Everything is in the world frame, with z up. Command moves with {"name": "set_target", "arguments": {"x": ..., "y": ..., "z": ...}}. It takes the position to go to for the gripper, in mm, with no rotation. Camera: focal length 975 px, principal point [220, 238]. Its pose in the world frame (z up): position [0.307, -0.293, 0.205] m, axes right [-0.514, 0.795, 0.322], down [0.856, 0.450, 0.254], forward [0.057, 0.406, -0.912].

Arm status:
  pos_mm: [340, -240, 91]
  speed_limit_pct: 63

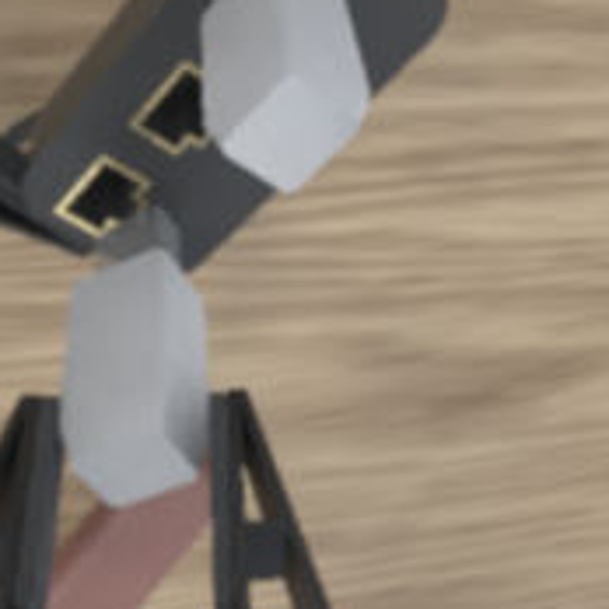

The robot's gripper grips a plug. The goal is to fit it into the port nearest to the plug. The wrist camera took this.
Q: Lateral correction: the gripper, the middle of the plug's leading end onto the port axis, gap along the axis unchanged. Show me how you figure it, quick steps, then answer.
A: Now at [340, -240, 91]
Move by [0, -7, 0]
x: 340 + 0 = 340
y: -240 - 7 = -247
z: 91 + 0 = 91
Final answer: {"name": "set_target", "arguments": {"x": 340, "y": -247, "z": 91}}

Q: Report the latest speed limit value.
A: 63%
